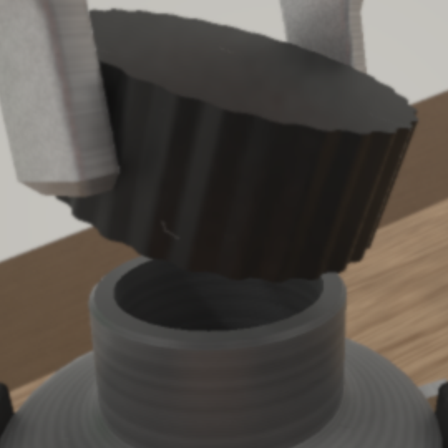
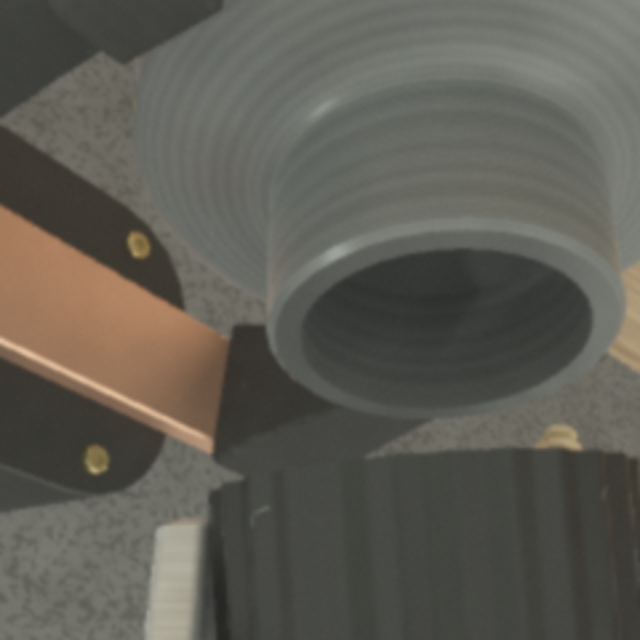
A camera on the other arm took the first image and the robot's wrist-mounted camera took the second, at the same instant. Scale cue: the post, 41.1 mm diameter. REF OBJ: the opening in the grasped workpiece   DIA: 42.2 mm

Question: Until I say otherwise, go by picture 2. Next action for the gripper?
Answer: Tilt the grasped workpiece's back end 17 deg toward the camera, pivoting on its leading end. Move the grasped workpiece 3.6 mm right and 3.0 mm toward the camera. Then guide it straight on.
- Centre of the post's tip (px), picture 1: [220, 282]
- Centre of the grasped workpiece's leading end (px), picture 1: [217, 190]
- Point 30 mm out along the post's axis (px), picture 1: [214, 95]
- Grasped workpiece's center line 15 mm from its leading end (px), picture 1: [241, 93]
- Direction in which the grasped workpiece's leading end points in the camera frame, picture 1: [-0.26, 0.87, 0.42]
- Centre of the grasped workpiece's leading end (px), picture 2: [421, 483]
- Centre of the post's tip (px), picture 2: [445, 339]
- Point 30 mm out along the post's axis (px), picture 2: [461, 585]
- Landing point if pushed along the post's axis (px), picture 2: [415, 354]
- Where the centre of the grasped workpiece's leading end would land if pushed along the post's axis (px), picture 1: [220, 294]
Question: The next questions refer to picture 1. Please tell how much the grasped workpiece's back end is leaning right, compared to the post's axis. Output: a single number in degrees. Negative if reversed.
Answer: +14
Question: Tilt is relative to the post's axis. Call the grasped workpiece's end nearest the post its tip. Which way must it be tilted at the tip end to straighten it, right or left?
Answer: right
